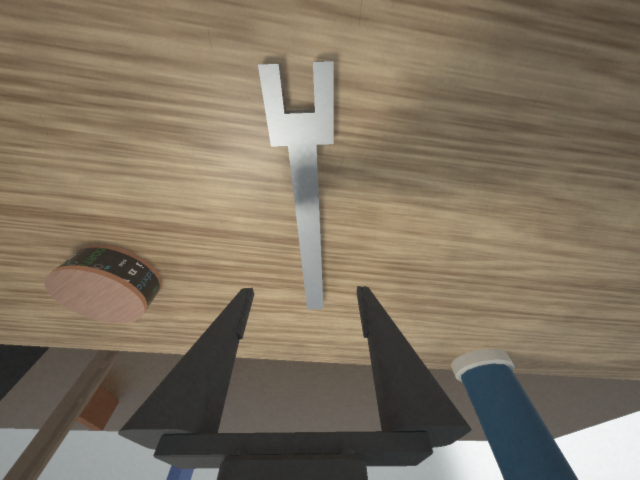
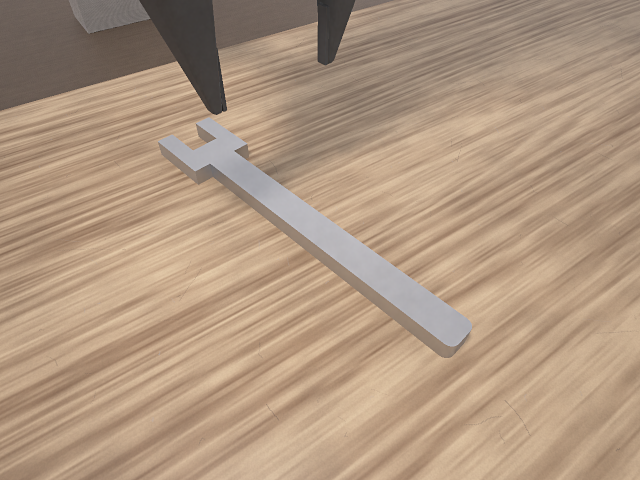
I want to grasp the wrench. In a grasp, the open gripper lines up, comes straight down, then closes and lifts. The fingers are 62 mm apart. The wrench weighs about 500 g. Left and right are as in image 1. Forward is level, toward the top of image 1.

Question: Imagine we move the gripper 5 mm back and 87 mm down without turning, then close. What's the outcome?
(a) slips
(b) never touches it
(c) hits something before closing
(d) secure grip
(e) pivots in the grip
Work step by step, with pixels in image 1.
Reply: Open fingertips: (275, 218) and (343, 217)
Their height above the table: 3 mm
Way in: clear.
The fingers overlap it by 9 mm from their tips.
Width at the pads: 19 mm
Once gripped, the pads press on it head-on.
Weight: about 500 g
Center of mass: (308, 216), 3 mm horizontally from the middle of where it's gripped
The pads can hold that.
Answer: d

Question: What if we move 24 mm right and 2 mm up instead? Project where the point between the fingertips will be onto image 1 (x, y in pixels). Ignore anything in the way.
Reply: (345, 291)

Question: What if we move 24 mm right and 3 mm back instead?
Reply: (344, 292)
